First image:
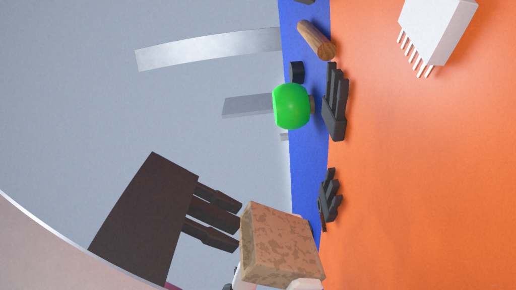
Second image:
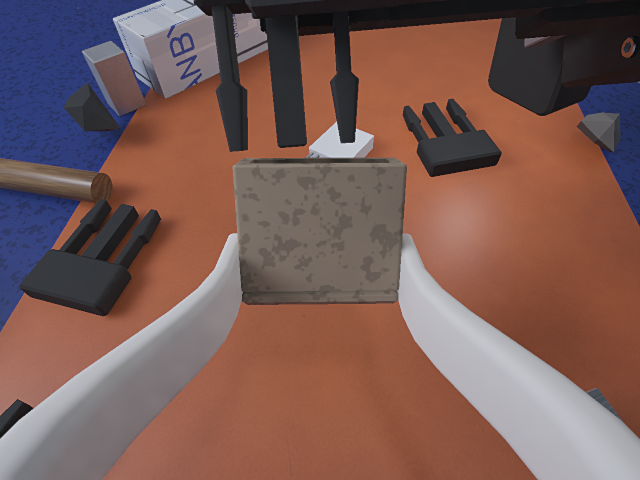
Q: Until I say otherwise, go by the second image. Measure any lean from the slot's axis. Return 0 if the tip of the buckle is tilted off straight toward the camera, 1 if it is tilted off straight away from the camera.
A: 0

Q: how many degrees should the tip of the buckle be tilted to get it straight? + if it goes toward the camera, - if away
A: -4°

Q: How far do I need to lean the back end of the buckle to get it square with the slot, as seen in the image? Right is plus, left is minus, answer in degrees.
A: 4°

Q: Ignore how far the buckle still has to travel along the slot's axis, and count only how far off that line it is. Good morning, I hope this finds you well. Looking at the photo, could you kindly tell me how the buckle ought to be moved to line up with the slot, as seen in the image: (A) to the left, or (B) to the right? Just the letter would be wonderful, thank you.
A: B

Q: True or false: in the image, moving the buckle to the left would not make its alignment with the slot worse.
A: False
